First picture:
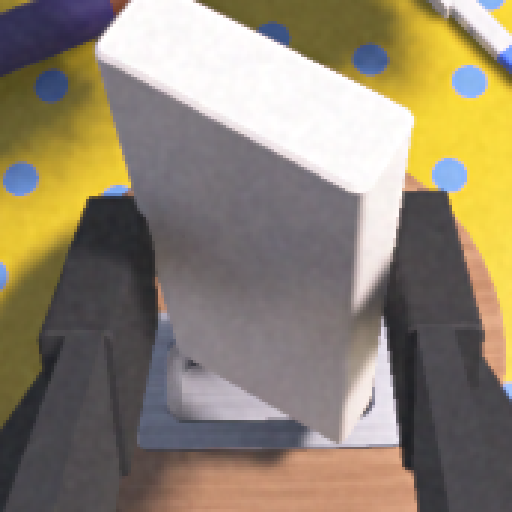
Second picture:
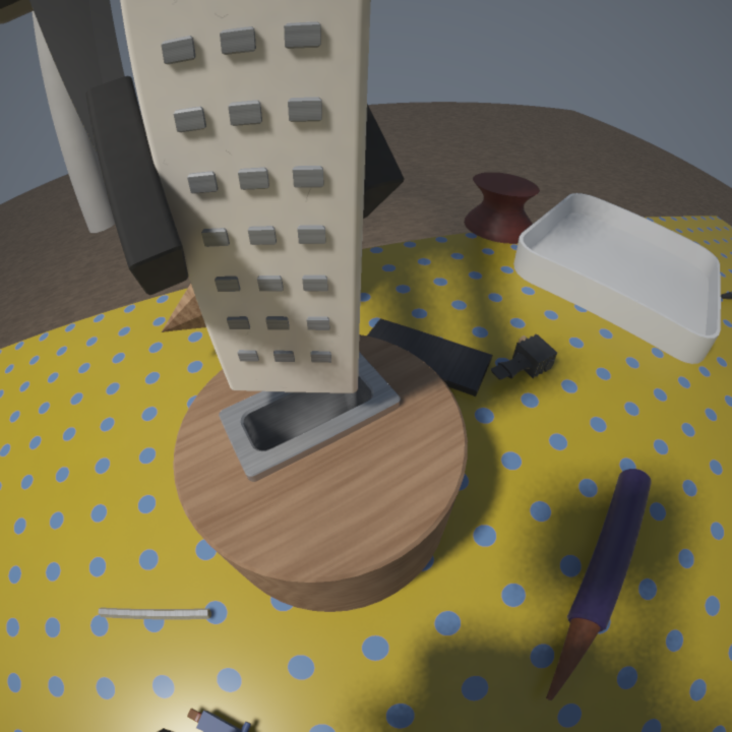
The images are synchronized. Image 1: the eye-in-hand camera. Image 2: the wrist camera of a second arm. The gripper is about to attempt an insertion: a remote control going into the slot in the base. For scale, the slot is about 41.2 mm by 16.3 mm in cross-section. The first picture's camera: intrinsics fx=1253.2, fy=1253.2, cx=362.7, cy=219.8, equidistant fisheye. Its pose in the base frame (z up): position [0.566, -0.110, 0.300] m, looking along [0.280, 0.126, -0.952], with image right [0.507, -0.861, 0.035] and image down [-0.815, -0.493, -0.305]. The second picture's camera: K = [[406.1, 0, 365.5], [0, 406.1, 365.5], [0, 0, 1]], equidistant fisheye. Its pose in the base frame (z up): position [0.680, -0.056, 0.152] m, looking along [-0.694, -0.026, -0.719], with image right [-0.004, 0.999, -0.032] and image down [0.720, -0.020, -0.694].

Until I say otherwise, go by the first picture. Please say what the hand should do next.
Swing the remote control's back end 8 degrees toward the bottom of the picture, pivoting on its tip. Twist it 32 degrees anticlockwise, as seen from its back end. Shift the remote control 1.5 mm to the left. Then slide it straight in.
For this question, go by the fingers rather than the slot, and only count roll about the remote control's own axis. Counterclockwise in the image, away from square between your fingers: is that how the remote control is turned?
No
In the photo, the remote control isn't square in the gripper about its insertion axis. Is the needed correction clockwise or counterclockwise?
Counterclockwise
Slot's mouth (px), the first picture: (268, 378)
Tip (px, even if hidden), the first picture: (273, 372)
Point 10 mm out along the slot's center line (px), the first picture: (266, 368)
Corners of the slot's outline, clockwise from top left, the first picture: (166, 340), (370, 336), (372, 416), (166, 419)
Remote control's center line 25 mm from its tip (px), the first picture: (269, 326)
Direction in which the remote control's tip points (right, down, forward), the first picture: [-0.04, 0.43, 0.90]
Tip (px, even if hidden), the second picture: (294, 375)
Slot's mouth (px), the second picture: (307, 405)
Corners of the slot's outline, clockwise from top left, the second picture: (239, 416), (350, 364), (376, 394), (258, 453)
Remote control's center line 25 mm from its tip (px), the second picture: (283, 315)
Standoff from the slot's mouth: 13.7 mm
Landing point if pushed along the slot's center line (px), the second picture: (301, 404)
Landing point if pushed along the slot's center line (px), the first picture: (275, 385)
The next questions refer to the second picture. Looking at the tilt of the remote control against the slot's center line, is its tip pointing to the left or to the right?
Left
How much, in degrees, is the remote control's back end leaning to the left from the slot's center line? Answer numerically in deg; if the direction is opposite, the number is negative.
-2
